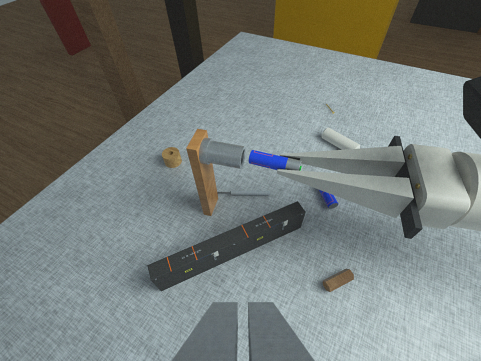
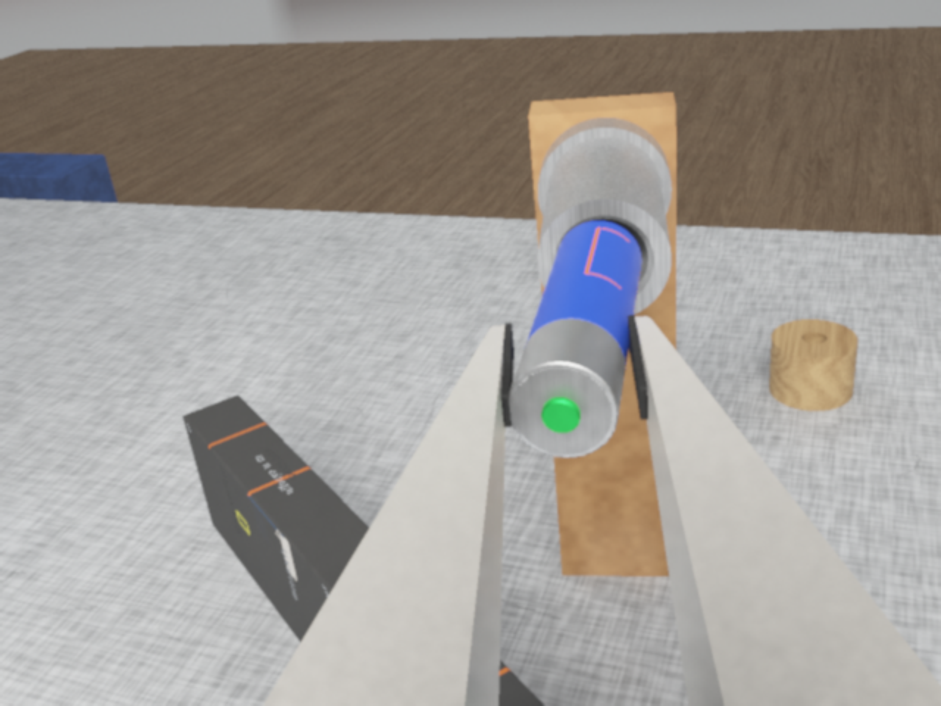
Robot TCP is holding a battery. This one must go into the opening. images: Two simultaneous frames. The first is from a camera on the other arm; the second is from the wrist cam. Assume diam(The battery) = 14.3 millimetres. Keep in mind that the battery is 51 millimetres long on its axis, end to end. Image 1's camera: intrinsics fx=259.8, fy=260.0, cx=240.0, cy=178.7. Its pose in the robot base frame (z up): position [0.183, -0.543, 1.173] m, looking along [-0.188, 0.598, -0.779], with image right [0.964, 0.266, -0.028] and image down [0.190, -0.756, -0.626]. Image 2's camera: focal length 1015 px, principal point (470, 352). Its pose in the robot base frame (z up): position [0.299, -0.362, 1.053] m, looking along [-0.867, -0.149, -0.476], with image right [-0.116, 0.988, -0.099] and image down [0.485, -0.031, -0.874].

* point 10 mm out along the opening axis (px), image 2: (603, 286)
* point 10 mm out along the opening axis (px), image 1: (252, 159)
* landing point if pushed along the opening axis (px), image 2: (599, 240)
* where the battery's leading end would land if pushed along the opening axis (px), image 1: (242, 155)
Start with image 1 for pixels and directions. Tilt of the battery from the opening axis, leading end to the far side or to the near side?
far side
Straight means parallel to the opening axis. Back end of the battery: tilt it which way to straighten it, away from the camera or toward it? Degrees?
Away from the camera, 4.3°
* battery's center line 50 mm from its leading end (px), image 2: (561, 412)
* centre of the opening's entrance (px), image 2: (603, 262)
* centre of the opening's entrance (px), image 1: (242, 157)
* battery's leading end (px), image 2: (599, 259)
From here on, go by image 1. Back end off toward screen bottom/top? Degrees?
Toward screen bottom, 3.0°
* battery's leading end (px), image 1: (250, 156)
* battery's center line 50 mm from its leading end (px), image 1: (299, 168)
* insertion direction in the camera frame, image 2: [0.12, -0.49, 0.87]
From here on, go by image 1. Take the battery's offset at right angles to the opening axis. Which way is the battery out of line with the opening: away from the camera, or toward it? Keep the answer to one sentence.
It is out of line toward the camera.
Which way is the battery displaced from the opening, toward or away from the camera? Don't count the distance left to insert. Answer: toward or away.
toward
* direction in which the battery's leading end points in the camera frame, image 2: [0.21, -0.47, 0.86]
